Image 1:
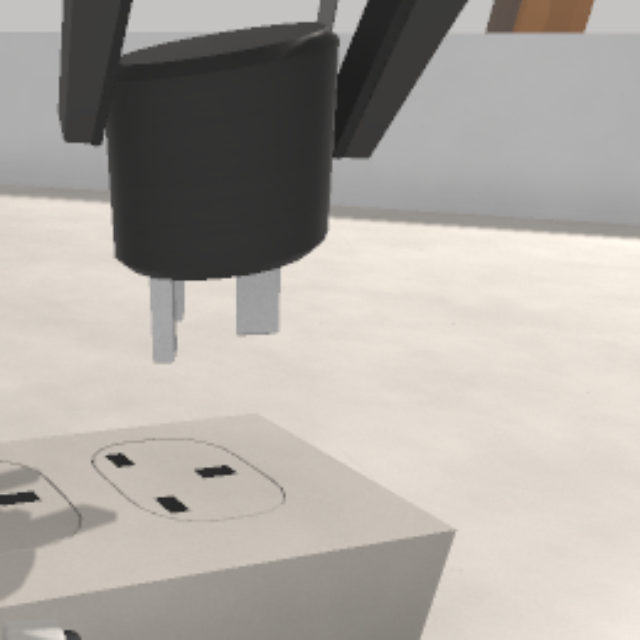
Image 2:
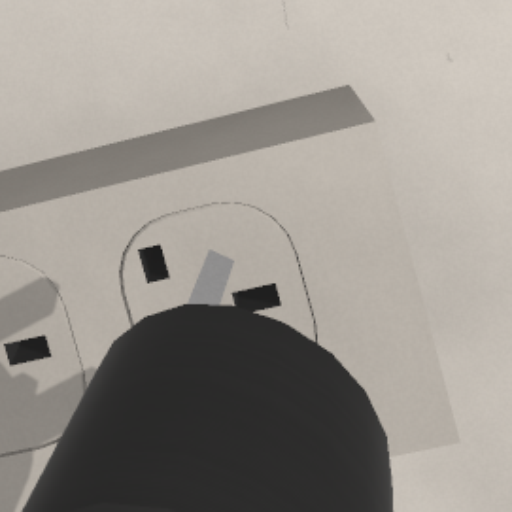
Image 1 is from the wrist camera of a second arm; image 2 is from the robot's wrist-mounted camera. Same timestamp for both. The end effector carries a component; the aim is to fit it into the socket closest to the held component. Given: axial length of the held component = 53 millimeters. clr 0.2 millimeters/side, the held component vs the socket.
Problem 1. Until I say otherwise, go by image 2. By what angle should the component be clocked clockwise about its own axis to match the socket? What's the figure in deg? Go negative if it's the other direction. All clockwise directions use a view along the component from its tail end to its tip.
-35

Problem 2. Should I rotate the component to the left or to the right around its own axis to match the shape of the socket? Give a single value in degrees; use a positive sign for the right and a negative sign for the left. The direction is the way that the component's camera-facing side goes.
-35

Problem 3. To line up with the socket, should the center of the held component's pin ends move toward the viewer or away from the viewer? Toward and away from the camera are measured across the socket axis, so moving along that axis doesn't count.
away

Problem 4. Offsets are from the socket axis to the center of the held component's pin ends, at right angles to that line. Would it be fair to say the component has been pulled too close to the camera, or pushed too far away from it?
pulled

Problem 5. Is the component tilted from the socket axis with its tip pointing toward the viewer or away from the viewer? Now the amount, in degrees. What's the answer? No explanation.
toward, 3°

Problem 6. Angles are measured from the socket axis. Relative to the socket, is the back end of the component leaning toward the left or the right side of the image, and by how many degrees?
Toward the left side, 11 degrees
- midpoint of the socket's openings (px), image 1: (184, 475)
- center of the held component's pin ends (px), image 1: (218, 334)
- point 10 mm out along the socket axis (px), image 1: (191, 431)
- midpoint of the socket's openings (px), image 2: (217, 307)
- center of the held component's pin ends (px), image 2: (250, 360)
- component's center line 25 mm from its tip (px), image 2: (219, 490)
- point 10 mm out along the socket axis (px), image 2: (217, 337)
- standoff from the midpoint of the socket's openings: 28 mm
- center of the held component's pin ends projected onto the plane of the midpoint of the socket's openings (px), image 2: (244, 270)
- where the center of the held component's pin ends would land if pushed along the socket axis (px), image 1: (197, 461)
